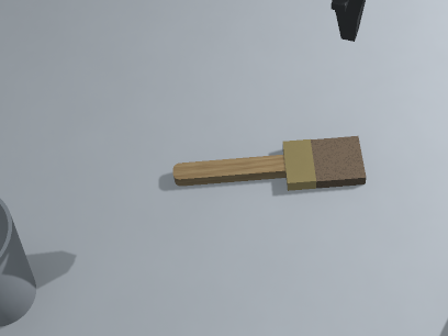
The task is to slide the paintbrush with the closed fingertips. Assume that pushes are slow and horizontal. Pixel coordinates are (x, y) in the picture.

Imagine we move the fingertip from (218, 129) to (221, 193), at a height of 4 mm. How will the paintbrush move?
It slides, and turns counterclockwise by about 25° (seen from above).
